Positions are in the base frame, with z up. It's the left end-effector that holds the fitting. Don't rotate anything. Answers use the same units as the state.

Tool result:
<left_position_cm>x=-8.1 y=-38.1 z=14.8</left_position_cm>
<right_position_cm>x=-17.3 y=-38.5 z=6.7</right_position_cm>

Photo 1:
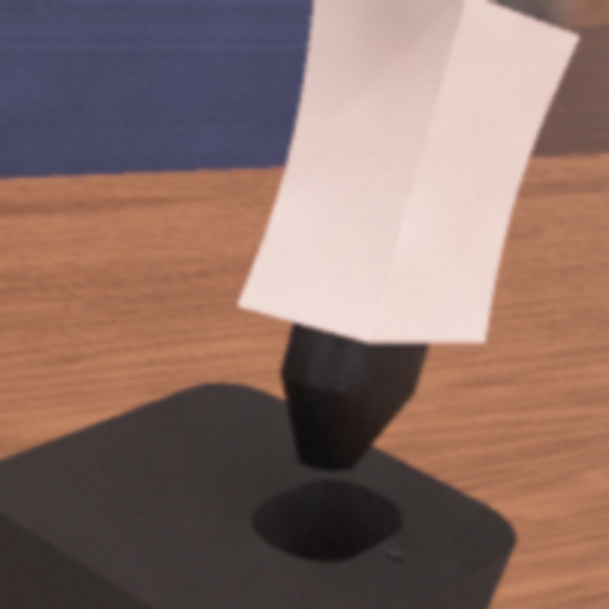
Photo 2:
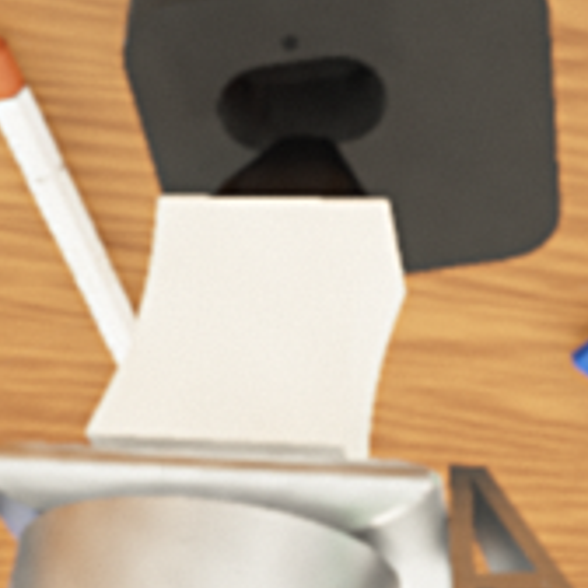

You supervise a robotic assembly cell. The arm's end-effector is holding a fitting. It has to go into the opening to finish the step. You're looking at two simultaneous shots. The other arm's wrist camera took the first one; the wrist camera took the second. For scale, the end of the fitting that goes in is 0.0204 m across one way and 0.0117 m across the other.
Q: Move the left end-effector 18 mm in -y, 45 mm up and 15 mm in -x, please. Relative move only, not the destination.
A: x=-1.5 y=-1.8 z=4.5
